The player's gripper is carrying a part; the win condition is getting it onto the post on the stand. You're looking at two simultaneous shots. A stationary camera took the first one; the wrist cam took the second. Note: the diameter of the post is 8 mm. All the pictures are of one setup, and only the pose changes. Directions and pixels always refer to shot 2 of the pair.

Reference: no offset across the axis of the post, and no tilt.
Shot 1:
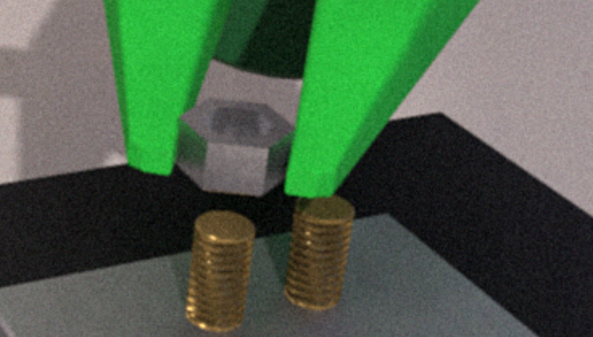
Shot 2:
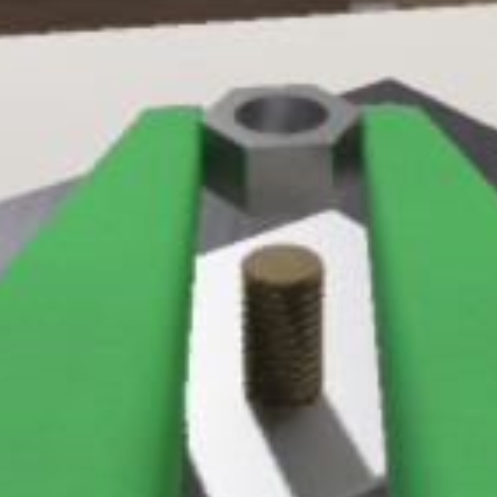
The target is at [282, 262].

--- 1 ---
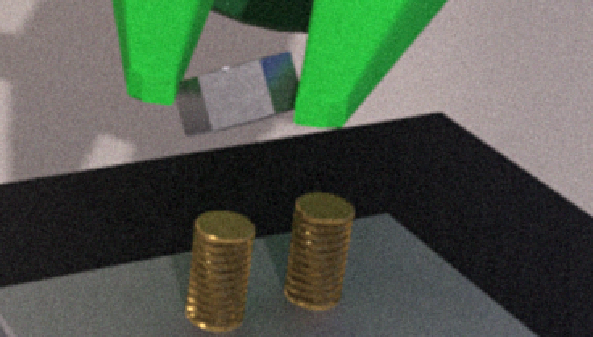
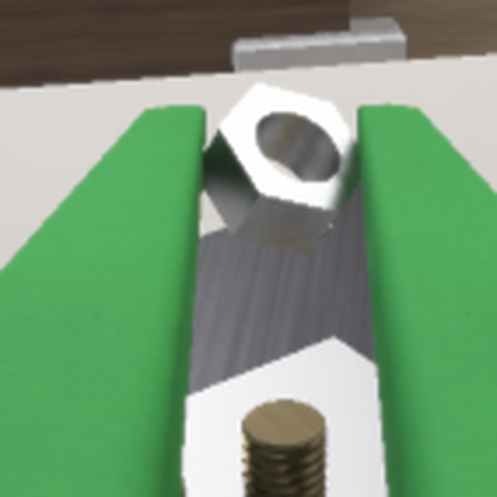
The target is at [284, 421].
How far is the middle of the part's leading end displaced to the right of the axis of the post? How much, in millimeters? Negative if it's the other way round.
-1.4
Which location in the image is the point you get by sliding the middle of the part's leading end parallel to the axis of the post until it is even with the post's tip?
[269, 372]
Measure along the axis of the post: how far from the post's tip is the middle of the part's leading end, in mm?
19.1 mm

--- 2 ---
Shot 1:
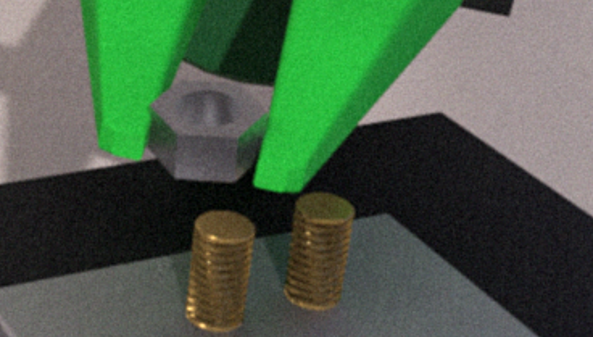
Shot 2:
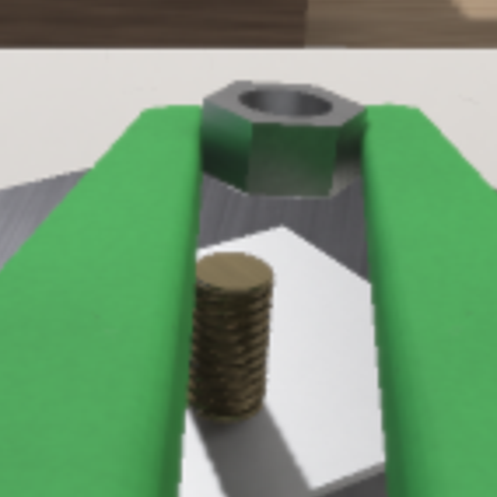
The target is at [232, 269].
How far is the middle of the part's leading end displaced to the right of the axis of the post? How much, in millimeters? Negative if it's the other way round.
3.6
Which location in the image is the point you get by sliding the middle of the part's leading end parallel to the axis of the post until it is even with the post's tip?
[271, 272]
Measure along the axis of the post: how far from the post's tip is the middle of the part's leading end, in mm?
9.8 mm

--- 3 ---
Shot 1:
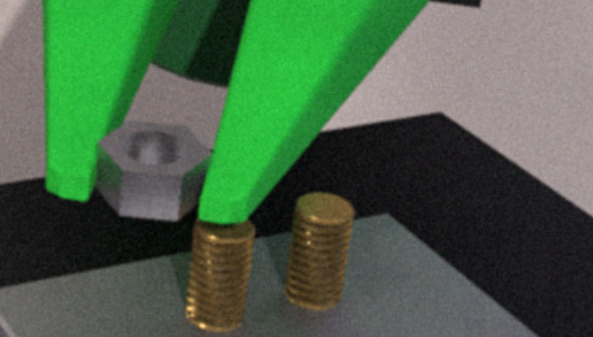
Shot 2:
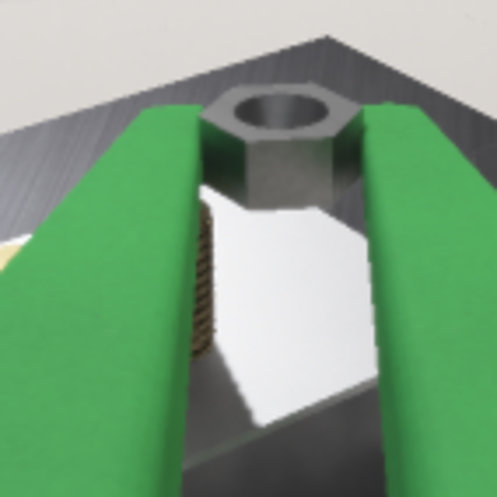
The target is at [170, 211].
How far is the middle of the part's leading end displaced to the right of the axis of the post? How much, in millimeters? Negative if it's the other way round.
10.1
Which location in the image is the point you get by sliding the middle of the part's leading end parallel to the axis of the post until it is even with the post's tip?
[281, 210]
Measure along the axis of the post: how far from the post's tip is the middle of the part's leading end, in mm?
3.0 mm

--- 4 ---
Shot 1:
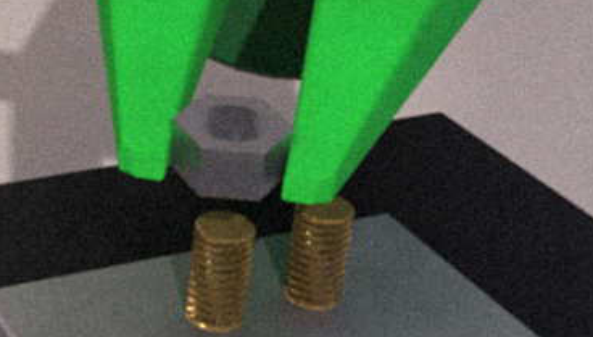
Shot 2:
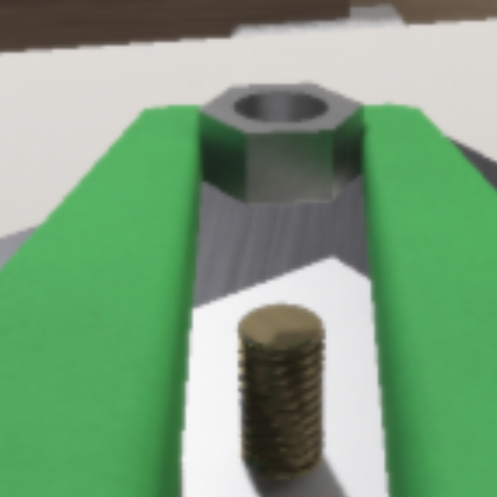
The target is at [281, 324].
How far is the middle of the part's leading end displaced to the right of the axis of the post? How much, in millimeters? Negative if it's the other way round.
0.0
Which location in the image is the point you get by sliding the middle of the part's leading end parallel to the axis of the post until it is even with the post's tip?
[281, 288]
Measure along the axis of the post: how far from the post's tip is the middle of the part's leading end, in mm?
11.3 mm
